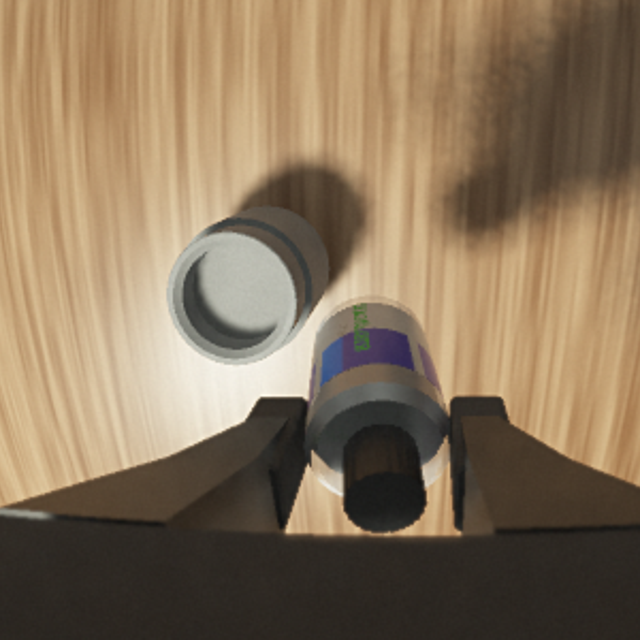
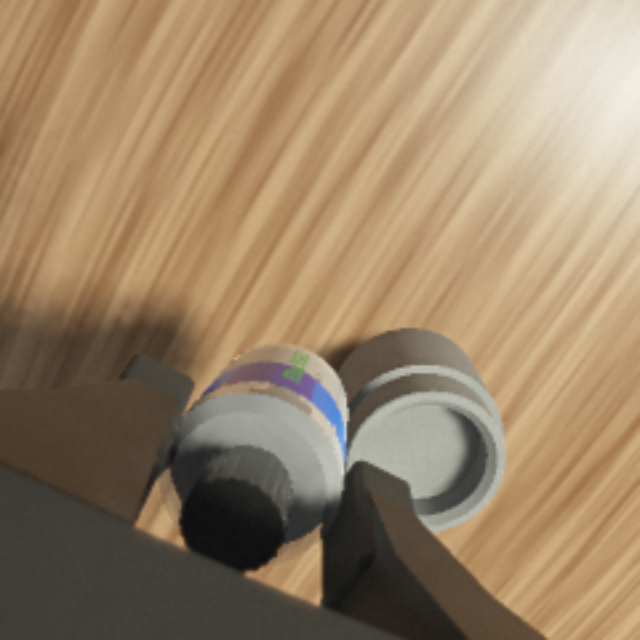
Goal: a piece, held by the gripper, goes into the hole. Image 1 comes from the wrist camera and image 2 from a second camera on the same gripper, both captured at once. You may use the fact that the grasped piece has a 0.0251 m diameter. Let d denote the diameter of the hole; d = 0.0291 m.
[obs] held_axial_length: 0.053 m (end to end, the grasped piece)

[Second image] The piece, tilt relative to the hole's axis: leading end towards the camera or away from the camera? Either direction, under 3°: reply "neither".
Away
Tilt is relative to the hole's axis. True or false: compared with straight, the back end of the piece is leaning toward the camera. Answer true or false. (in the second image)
true
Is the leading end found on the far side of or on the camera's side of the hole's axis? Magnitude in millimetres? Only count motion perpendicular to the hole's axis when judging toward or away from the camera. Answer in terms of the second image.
Camera's side, 28.1 mm
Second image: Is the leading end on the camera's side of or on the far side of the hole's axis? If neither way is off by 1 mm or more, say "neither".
Camera's side
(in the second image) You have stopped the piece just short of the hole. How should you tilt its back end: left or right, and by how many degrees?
Right, 2°
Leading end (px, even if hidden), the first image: (369, 344)
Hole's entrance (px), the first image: (228, 301)
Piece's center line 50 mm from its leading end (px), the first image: (384, 492)
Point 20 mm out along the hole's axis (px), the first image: (201, 325)
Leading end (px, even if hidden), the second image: (280, 407)
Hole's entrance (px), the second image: (427, 467)
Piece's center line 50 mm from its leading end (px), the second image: (234, 518)
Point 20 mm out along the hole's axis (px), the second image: (440, 515)
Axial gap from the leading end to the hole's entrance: 19.6 mm
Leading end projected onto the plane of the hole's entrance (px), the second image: (284, 369)
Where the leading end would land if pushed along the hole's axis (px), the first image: (377, 317)
